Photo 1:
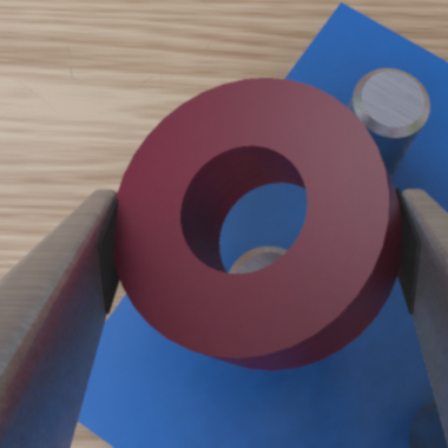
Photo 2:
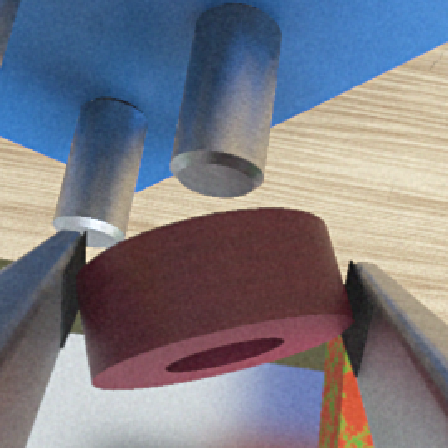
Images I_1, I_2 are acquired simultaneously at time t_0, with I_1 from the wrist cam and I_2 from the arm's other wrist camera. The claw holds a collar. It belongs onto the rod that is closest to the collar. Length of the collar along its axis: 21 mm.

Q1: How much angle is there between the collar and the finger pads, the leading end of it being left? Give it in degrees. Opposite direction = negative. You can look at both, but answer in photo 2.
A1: 18
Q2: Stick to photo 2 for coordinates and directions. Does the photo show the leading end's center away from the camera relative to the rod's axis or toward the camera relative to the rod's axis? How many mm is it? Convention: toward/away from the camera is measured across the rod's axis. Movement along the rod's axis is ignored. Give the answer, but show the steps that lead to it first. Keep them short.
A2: Photo 2: leading end at [203, 260], rod at [215, 181]
Photo 1: leading end at [274, 238], rod at [270, 286]
Let g be the gap along the axis, d the offset away from photo 2's camera, and s the offset to the right in photo 2
s ≈ 0.0 mm
In photo 2 it looks 17.1 mm out along the axis: 0.91 g + 0.42 d = 17.1
In photo 1 it looks 10.1 mm out along the axis: 0.23 g + 0.93 d - 0.3 s = 10.1
Solving: g = 15.6 mm, d = 7.0 mm
So: away, 7.0 mm
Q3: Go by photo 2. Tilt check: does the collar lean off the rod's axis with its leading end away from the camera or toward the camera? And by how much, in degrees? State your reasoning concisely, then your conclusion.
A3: If it were straight, the collar would be seen about 72° from end-on
It's seen about 73° from end-on
Its back end leans 73 - 72 = 1° away from the camera, so its leading end points toward the camera
So: toward, 1 deg
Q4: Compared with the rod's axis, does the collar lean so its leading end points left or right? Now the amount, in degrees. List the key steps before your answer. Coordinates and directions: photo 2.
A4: Leading end at [203, 260]
20 mm back along its center line: [224, 350]
If it were straight, that would be at [188, 351]
The difference has a component of 34.6 px right
At about 4.85 px/mm, that's 34.6 / 4.85 = 7.1 mm
Its back end leans asin(7.1 / 20) = 21° that way, so its leading end points left
So: left, 21 deg
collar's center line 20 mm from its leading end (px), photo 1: [244, 209]
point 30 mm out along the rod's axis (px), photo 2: [194, 317]
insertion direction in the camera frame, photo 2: [0.13, -0.92, 0.36]
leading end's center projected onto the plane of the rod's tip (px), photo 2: [213, 195]
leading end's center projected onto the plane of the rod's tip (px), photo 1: [269, 256]
